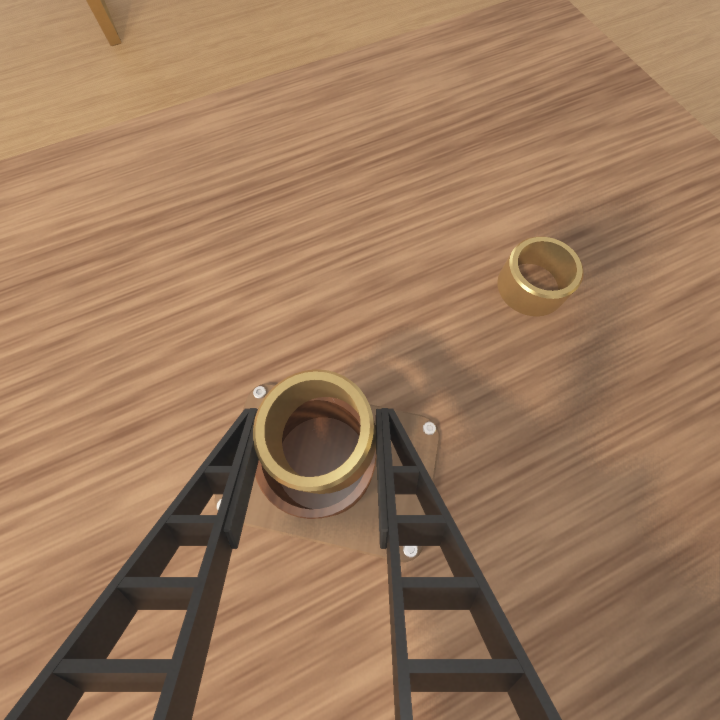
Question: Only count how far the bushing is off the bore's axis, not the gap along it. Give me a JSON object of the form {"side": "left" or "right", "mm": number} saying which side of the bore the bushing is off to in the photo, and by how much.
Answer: {"side": "right", "mm": 4}
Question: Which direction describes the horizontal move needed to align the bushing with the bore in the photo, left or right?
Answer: Left
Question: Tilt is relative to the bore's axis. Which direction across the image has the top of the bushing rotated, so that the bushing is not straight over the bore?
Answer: Left
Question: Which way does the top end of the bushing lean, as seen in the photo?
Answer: Left
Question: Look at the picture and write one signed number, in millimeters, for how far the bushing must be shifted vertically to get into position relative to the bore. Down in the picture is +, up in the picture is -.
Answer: +3 mm
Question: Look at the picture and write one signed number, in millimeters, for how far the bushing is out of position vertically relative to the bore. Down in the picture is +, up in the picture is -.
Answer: -3 mm
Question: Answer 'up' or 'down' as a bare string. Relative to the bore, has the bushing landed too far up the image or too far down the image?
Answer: up
